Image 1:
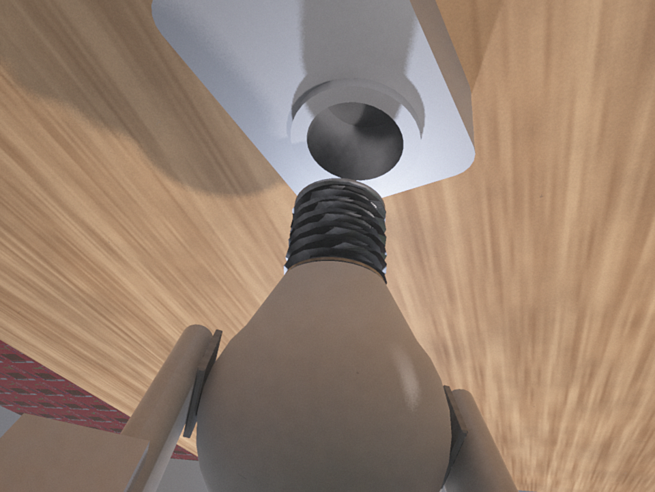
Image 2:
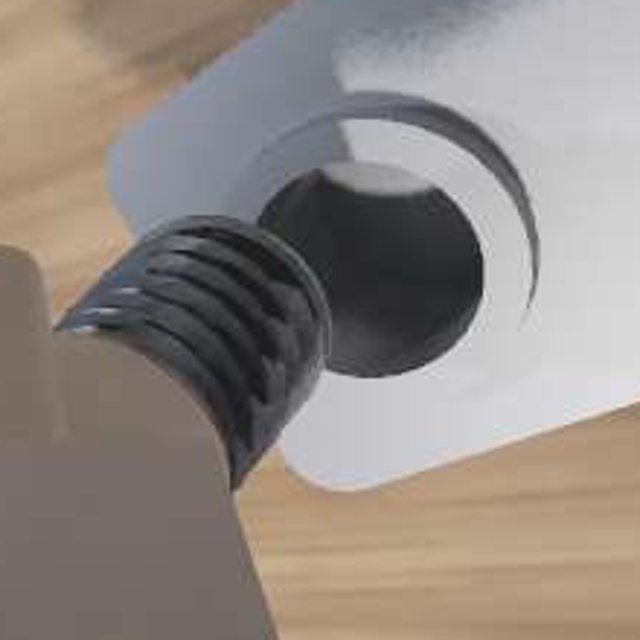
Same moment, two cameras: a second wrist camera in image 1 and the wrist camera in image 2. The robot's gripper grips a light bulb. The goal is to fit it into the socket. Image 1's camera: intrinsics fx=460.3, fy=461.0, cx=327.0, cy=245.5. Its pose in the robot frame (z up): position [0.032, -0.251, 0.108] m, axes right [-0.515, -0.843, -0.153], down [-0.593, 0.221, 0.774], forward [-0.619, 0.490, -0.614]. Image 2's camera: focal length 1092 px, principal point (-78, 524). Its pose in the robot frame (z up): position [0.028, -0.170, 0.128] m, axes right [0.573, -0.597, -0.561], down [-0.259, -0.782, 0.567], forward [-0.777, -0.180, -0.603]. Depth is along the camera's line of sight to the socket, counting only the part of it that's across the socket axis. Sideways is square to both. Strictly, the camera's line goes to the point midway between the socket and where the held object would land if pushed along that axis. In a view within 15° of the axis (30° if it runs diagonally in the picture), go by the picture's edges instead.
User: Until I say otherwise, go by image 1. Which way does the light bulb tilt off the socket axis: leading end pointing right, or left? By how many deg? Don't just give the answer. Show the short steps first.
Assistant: Leading end at (339, 207)
50 mm back along its center line: (326, 388)
If it were straight, that would be at (307, 380)
The difference has a component of 20.3 px right
At about 4.72 px/mm, that's 20.3 / 4.72 = 4.3 mm
Its rear end leans asin(4.3 / 50) = 5° that way, so its leading end points left
Answer: Left, 5°
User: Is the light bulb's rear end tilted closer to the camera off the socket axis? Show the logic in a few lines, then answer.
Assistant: If it were straight, the light bulb would be seen about 47° from end-on
It's seen about 51° from end-on
Its rear end leans 51 - 47 = 4° farther from the camera, so its leading end points closer to the camera
Answer: No
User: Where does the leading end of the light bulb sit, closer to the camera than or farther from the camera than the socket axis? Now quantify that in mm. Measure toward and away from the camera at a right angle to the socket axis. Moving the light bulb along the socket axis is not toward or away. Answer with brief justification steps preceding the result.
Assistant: Image 1: leading end at (339, 207), socket at (354, 144)
Image 2: leading end at (226, 314), socket at (357, 275)
Let g be the gap along the axis, d the offset away from image 1's camera, and s the offset to the right in image 1
s ≈ -0.8 mm
In image 1 it looks 17.3 mm out along the axis: 0.63 g + 0.77 d = 17.3
In image 2 it looks -9.2 mm across the axis (right is positive): -0.89 d + 0.45 s = -9.2
Solving: g = 15.3 mm, d = 9.9 mm
Answer: Farther, 9.9 mm
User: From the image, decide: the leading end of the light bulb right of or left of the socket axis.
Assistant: Left
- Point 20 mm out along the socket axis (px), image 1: (345, 195)
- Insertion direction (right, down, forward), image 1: [0.15, -0.77, 0.61]
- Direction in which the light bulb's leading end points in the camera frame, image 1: [0.07, -0.82, 0.57]
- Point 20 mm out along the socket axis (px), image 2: (297, 356)
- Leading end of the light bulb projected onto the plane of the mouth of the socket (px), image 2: (275, 257)
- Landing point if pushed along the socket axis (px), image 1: (346, 170)
